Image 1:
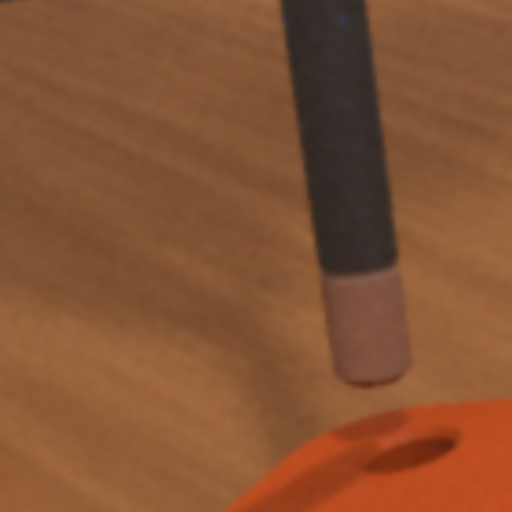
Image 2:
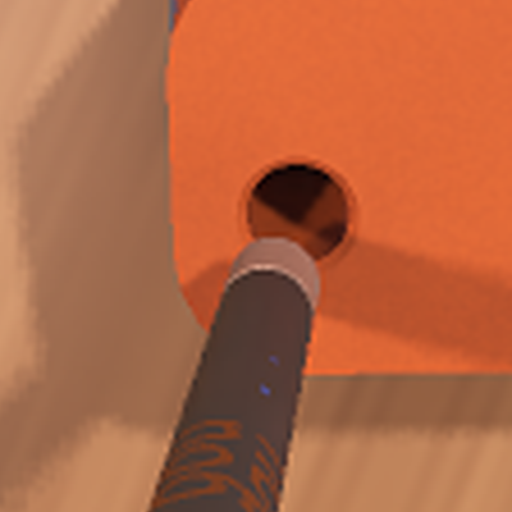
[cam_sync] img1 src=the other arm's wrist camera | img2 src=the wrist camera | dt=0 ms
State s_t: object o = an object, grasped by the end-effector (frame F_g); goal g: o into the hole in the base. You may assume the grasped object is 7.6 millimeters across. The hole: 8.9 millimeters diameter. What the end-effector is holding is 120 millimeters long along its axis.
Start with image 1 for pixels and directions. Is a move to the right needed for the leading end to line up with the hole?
Yes
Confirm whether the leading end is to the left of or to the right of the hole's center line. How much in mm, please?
Left, 1.0 mm
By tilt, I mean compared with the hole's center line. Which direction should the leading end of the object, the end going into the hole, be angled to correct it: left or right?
right
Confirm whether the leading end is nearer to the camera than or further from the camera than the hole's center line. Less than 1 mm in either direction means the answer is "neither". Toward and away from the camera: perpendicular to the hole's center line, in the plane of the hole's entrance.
Further
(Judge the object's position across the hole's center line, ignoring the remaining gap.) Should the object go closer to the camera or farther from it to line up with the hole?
Closer
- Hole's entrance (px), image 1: (408, 449)
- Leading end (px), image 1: (374, 377)
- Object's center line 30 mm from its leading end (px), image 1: (332, 71)
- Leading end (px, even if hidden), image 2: (275, 280)
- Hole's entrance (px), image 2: (298, 218)
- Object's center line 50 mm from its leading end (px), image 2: (224, 472)
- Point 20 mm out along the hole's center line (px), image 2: (300, 312)
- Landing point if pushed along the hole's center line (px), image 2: (274, 248)
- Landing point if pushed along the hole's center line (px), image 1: (394, 441)
